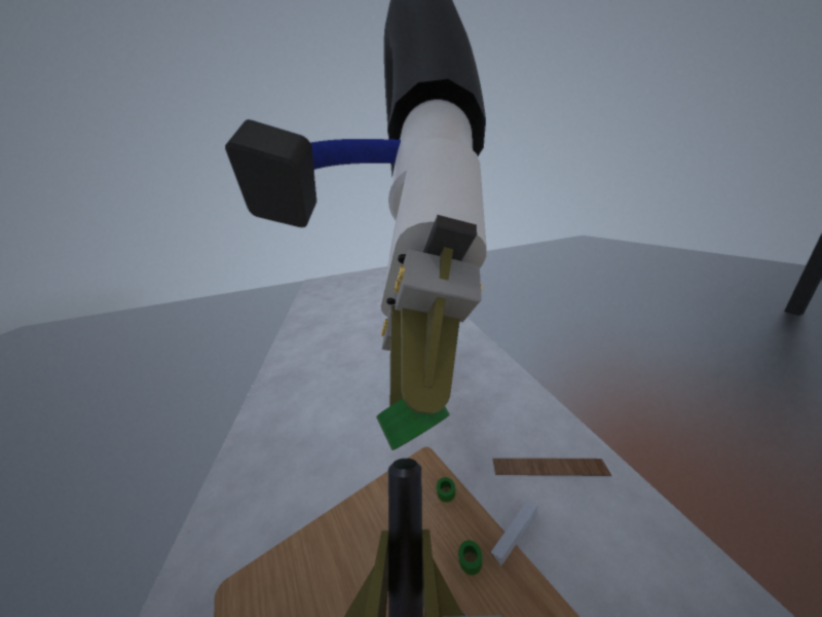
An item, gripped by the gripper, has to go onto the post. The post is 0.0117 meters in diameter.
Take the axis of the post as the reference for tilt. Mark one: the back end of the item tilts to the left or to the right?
left
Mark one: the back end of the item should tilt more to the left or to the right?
right
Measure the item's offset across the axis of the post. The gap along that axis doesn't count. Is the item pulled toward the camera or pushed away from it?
pushed
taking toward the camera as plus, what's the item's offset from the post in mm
-2.2 mm
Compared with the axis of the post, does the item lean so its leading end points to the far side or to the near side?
near side
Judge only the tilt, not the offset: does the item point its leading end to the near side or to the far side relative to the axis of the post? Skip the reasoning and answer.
near side
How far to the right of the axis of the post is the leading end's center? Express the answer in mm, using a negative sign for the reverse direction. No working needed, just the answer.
+6.0
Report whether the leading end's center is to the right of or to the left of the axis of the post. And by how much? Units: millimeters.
6.0 mm right
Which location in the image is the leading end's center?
(421, 432)
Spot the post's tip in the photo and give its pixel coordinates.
(404, 463)
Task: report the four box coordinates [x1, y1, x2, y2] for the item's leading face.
[391, 414, 450, 450]
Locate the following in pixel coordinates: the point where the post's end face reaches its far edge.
(405, 457)
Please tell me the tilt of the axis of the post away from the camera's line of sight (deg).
65
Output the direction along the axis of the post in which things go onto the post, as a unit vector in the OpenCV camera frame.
[0.01, 1.00, -0.07]
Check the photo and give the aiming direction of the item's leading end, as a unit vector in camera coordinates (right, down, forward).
[0.49, 0.81, -0.32]
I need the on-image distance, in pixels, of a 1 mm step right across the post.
2.9
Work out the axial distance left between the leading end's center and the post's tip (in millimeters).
9.6
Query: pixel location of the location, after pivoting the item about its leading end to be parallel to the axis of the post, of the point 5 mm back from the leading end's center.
(421, 418)
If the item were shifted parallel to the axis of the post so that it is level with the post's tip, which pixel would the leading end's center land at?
(422, 460)
